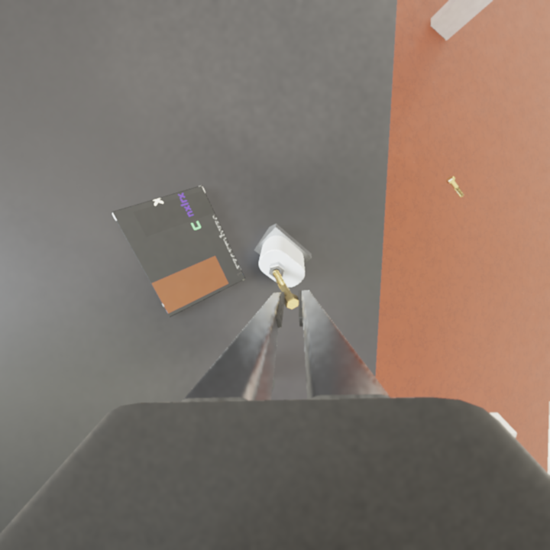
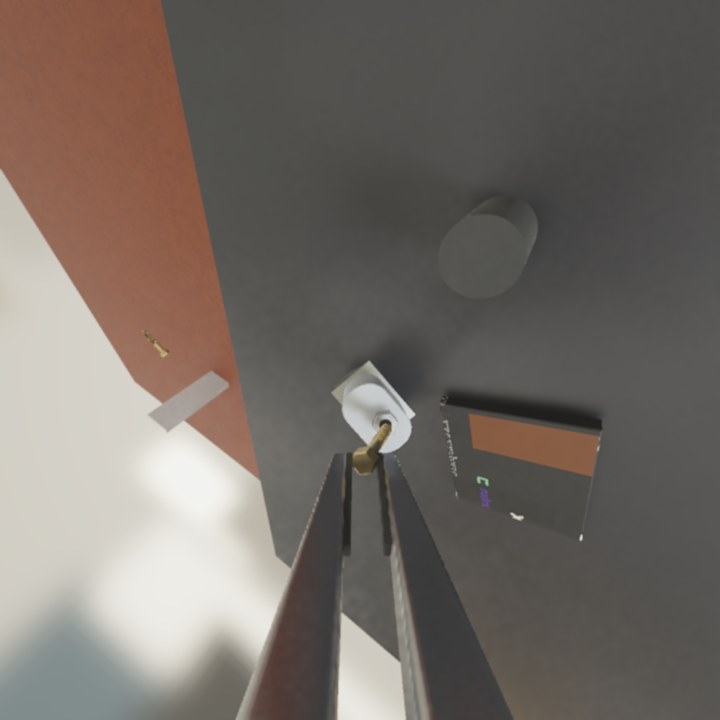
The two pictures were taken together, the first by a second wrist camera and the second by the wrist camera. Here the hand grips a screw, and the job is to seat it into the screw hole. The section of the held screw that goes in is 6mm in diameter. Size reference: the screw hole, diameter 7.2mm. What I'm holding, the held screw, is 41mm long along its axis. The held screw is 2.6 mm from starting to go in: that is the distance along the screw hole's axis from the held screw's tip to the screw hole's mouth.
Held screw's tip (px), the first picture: [275, 272]
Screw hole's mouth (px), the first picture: [276, 272]
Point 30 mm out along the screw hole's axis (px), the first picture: [274, 294]
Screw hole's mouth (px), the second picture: [385, 425]
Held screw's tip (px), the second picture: [387, 428]
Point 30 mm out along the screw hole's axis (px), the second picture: [393, 450]
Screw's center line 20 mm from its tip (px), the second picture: [377, 443]
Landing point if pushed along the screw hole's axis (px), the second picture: [386, 426]
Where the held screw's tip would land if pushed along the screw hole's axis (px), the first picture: [275, 271]

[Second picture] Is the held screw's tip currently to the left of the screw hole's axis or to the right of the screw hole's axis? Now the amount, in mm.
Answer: Right, 0.2 mm

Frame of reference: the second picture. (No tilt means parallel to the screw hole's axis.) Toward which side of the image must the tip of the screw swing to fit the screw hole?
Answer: Left

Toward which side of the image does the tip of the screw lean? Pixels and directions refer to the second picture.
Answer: Right

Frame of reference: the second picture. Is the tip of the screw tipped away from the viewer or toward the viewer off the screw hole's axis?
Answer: Away

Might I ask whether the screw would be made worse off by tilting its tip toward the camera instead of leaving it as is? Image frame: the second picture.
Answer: No

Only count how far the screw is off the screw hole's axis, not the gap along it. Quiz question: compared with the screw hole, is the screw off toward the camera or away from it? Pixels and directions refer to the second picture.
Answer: Away from it

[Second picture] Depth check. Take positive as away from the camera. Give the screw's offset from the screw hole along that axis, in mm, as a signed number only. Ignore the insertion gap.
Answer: +1.1
